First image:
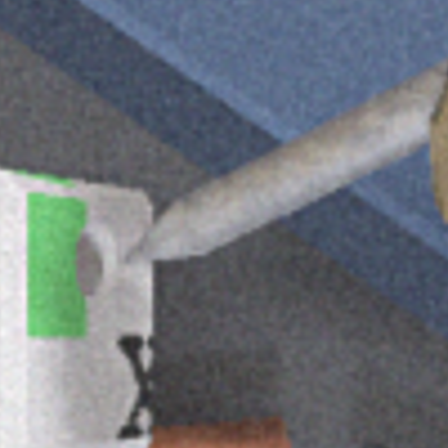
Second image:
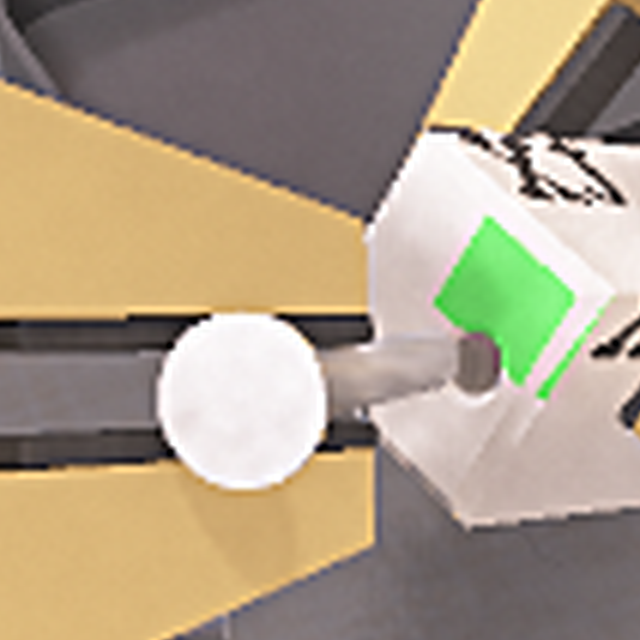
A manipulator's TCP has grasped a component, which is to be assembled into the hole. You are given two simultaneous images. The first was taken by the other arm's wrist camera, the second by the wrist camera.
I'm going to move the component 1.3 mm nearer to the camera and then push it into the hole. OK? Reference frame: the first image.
No. That move goes the wrong way. Tilt the component's tail end 20° toward the bottom of the picture and 12° further from the camera, pivoting on its tip. Shift the component 1.3 mm further from the camera. Then slide it straight in.
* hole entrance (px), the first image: (96, 263)
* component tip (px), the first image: (125, 260)
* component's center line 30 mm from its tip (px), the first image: (414, 113)
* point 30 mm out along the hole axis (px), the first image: (430, 255)
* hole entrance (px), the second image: (469, 364)
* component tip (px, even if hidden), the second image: (453, 354)
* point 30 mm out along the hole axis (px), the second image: (238, 370)
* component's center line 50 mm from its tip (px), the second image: (264, 395)
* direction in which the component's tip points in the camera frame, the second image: [0.29, -0.08, 0.96]
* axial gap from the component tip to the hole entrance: 3.7 mm
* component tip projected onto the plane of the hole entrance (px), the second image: (478, 353)
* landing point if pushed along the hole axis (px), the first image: (88, 261)
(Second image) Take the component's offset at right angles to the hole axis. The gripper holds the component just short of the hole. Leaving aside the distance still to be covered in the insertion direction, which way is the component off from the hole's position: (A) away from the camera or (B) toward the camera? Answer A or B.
B
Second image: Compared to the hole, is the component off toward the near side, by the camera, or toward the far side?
Toward the near side, 1.0 mm.
